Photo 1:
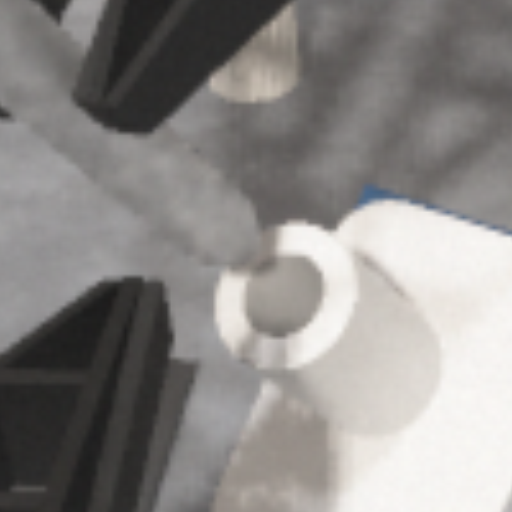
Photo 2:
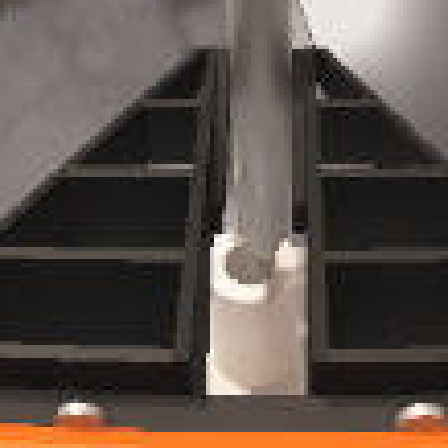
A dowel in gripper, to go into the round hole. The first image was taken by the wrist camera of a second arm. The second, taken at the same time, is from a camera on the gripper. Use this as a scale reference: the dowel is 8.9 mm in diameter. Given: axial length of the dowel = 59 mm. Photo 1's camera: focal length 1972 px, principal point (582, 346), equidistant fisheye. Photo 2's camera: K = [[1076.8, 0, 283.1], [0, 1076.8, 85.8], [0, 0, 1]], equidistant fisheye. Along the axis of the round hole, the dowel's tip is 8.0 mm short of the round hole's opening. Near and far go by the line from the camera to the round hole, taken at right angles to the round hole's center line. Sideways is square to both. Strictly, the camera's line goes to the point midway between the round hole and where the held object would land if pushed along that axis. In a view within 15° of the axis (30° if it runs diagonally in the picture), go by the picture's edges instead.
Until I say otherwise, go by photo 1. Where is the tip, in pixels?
(238, 244)
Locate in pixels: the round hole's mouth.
(283, 294)
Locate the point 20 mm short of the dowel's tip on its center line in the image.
(151, 170)
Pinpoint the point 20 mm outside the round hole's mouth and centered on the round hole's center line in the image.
(201, 229)
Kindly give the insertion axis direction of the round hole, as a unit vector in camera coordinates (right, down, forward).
[0.28, 0.31, 0.91]
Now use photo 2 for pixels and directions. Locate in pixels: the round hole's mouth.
(250, 263)
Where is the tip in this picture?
(264, 245)
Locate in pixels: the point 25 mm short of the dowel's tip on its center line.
(262, 142)
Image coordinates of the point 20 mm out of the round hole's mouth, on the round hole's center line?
(248, 186)
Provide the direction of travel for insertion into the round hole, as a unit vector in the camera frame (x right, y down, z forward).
[0.00, 0.75, 0.66]
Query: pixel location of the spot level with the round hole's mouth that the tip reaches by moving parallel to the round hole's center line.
(264, 274)
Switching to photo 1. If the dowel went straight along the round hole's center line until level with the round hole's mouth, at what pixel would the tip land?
(269, 270)
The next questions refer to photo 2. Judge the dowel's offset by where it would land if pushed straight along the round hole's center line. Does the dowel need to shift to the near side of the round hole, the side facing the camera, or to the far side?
far
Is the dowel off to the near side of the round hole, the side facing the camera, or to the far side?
near
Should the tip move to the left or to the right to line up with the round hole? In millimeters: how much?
2 mm left
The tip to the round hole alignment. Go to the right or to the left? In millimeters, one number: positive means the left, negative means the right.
2
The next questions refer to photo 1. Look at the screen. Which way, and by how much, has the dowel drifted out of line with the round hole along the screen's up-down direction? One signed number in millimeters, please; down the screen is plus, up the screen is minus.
-1 mm
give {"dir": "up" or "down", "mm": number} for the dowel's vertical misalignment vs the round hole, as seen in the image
{"dir": "up", "mm": 1}
